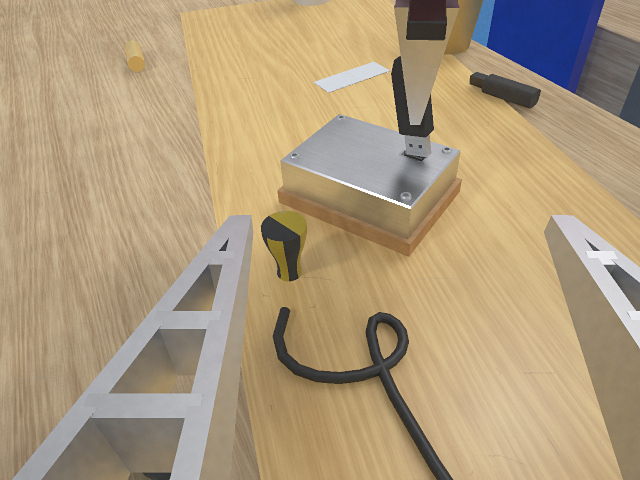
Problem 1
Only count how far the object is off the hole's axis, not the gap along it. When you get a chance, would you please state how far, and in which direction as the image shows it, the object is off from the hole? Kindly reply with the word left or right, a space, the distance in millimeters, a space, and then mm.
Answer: right 2.8 mm
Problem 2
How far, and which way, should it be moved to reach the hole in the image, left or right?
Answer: 2.8 mm left
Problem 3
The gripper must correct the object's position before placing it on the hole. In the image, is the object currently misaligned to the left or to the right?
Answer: To the right
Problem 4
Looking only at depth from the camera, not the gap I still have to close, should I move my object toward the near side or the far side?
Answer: Toward the far side.
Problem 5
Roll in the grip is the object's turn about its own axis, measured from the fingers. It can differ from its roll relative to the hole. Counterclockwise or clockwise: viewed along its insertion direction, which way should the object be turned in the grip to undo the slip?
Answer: It should be turned counterclockwise in the grip.
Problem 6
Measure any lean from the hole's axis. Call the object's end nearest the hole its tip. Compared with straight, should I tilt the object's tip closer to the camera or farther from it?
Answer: Farther from the camera.
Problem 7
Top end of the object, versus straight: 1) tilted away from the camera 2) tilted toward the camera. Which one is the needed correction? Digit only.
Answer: 2
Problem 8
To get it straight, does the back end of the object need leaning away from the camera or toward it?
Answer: Toward the camera
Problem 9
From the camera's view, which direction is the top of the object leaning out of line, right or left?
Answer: Left
